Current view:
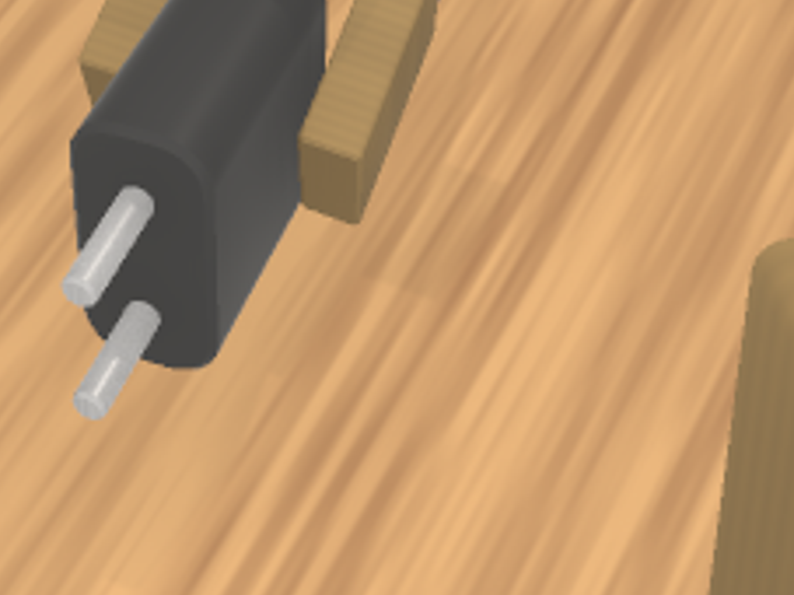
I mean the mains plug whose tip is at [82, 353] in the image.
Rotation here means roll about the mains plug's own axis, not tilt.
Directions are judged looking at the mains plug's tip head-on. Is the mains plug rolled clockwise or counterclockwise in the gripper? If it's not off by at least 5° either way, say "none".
counterclockwise
